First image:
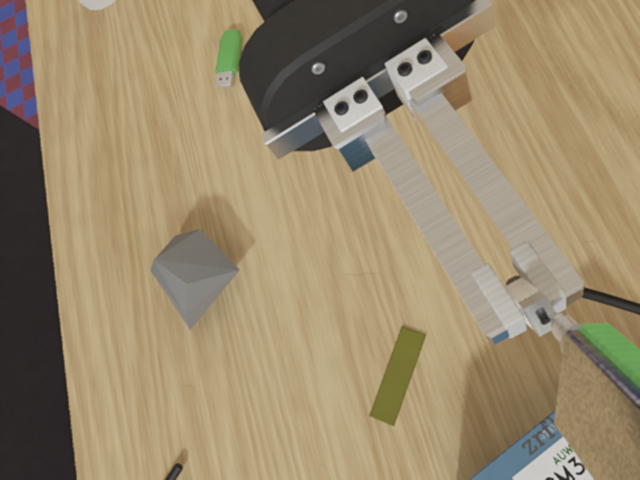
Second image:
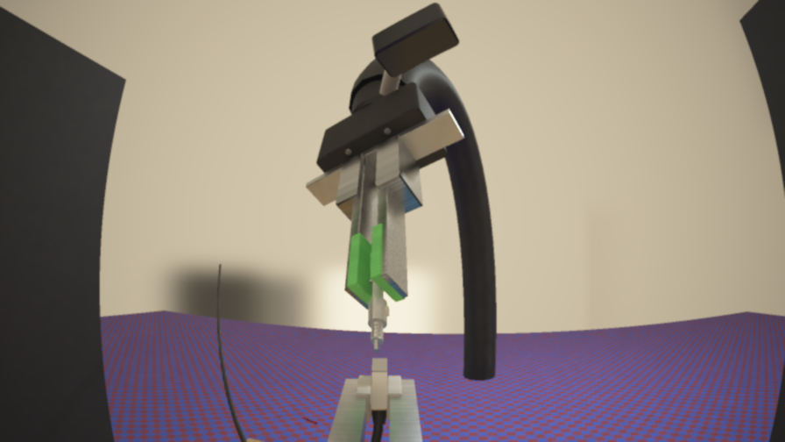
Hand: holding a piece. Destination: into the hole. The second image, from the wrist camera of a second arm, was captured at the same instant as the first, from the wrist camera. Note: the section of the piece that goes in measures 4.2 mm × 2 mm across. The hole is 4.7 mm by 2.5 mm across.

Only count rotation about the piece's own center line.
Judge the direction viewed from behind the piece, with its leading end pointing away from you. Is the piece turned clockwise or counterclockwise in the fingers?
Counterclockwise
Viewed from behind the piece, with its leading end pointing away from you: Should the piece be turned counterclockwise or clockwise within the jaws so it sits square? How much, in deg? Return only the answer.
Clockwise, 24°
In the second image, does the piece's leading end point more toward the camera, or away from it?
Toward
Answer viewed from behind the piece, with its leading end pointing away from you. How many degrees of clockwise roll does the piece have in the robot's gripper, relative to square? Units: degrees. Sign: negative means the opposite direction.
-24
